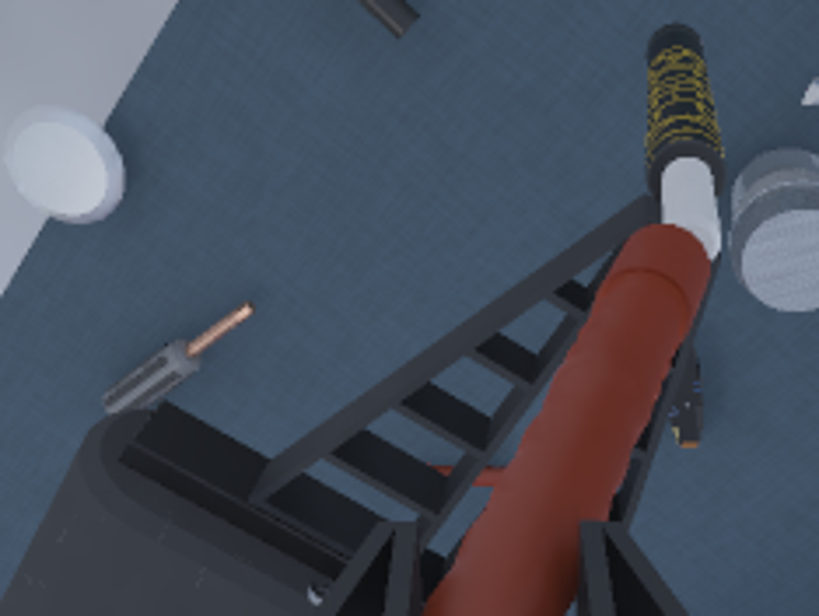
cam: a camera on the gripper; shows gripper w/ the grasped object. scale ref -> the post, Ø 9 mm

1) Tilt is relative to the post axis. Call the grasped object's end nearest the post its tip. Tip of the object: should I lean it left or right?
Left.
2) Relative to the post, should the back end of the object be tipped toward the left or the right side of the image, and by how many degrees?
Toward the right side, 11 degrees
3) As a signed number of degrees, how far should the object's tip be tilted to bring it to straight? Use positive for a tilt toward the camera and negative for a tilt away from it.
+2°
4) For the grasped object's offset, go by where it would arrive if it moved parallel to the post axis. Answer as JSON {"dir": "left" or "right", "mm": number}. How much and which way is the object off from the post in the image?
{"dir": "left", "mm": 4.3}
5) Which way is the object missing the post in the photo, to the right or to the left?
It's missing it to the left.
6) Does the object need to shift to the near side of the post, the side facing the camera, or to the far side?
far
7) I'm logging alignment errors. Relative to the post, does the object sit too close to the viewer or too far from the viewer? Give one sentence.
It sits too close to the viewer.
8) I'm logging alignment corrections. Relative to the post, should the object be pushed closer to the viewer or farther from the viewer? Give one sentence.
It should be pushed farther from the viewer.
